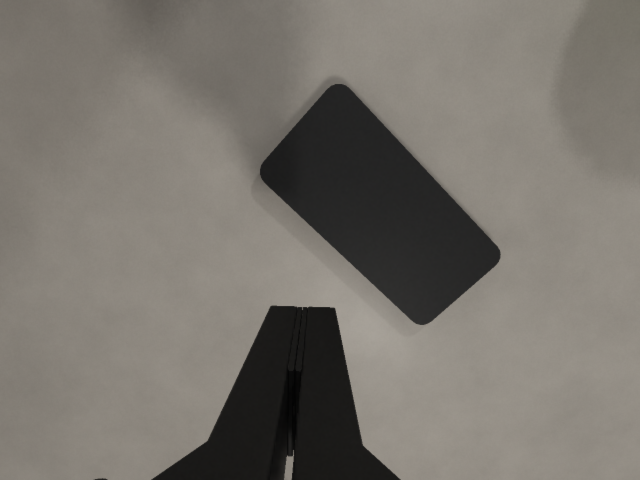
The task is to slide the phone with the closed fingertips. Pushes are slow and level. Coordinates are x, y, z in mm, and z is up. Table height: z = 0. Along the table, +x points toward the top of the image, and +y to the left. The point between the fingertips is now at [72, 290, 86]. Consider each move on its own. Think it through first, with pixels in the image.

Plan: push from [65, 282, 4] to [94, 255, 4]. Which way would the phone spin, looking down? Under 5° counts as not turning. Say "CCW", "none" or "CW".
Center of mass: [382, 214]
Path: [323, 273] to [369, 227]
The line of the push goes through the center of mass.
That leaves almost no lever to turn it.
Answer: none

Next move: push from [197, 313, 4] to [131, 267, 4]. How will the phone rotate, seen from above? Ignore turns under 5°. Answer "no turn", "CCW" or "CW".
Center of mass: [382, 214]
Path: [261, 25] to [350, 162]
Looking along the push, its line passes 1 mm left of the center of mass.
That leaves almost no lever to turn it.
Answer: no turn
